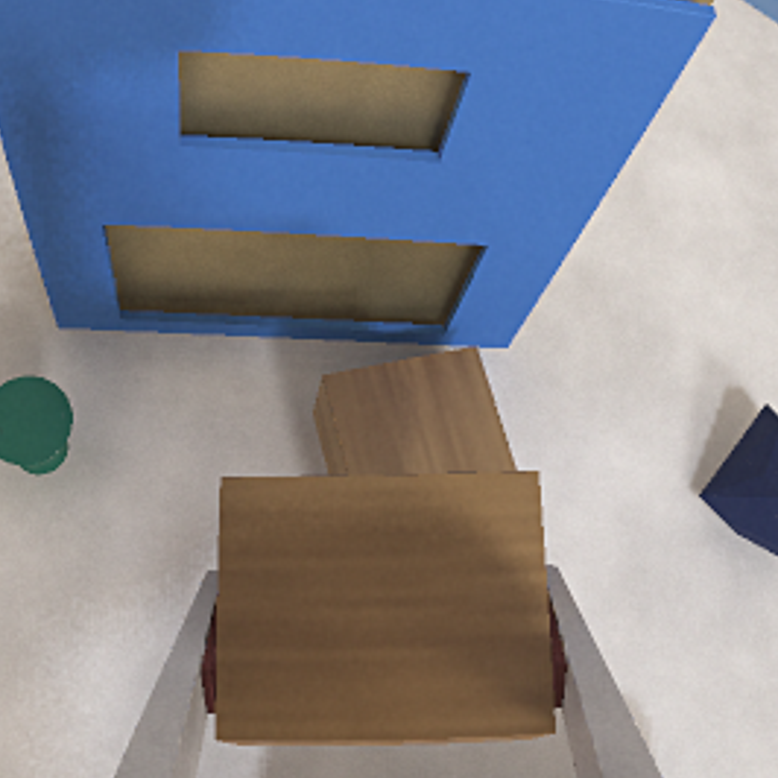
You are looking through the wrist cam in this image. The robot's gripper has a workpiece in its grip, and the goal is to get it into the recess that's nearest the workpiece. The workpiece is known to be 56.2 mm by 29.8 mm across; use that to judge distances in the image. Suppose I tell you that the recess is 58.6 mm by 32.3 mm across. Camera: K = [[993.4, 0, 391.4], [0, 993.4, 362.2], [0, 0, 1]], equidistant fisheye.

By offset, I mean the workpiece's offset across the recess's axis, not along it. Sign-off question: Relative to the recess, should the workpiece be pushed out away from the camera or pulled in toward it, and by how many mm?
In toward the camera, 15.5 mm

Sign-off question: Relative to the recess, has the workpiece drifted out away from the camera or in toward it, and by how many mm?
Out away from the camera, 15.5 mm

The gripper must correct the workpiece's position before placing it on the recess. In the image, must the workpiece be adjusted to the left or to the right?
To the left
